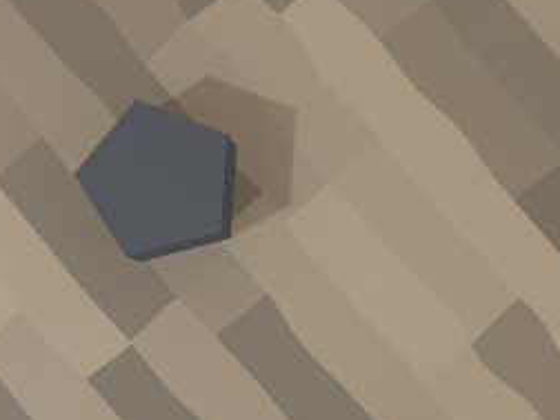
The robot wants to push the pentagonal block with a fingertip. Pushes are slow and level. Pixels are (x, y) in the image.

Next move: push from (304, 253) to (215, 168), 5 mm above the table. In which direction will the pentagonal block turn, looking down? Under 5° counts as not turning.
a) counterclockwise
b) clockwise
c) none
a
